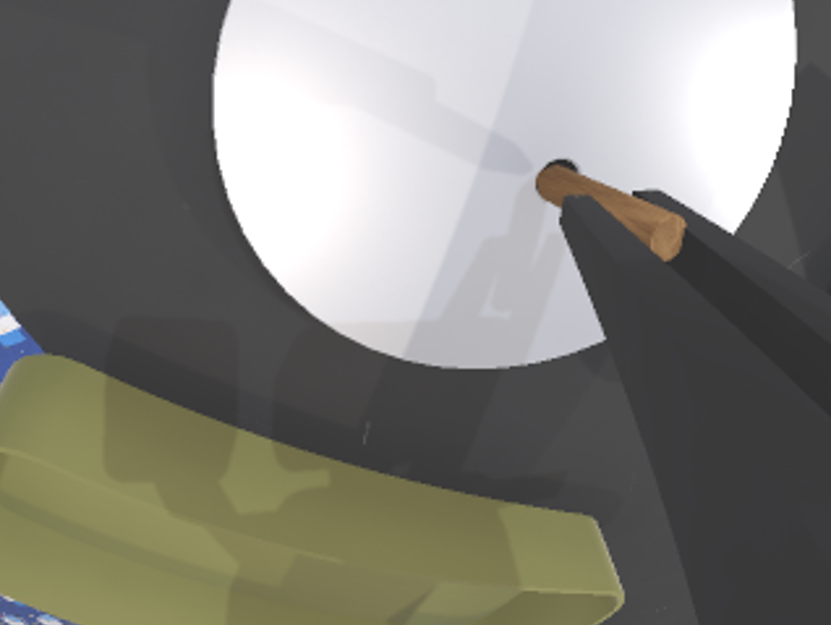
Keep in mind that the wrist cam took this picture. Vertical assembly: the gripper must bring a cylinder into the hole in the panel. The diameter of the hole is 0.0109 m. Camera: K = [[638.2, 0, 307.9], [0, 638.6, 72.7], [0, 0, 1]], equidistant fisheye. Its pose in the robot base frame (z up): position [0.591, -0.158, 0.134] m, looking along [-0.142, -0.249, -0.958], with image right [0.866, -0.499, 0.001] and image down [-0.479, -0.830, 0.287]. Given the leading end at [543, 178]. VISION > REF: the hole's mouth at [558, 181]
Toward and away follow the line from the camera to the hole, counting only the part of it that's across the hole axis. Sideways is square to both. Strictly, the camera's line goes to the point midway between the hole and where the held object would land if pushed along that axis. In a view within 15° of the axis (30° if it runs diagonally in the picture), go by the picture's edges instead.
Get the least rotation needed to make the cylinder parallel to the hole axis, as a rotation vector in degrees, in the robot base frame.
[5, -14, 0]
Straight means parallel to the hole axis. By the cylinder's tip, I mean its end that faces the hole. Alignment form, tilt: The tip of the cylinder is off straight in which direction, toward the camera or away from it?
The tip is off straight by 3° away from the camera.
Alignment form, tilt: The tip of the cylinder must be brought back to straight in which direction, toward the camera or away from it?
The tip must be brought back 3° toward the camera.
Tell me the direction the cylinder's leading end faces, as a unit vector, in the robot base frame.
[-0.24, -0.09, -0.97]
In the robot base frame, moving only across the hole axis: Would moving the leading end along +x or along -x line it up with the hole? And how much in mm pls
3.3 mm +x
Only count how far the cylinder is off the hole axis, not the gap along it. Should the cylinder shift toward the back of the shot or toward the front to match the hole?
Toward the back
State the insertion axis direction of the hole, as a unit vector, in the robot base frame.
[0.00, 0.00, -1.00]
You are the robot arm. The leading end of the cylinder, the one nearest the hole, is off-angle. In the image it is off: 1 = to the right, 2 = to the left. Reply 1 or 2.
2
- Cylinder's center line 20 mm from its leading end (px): [592, 201]
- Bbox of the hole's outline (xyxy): [536, 160, 579, 202]
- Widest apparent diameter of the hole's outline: 47 px
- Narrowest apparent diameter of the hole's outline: 38 px
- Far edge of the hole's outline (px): [569, 196]
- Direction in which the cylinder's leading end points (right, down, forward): [-0.16, -0.08, 0.98]
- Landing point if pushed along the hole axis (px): [539, 173]
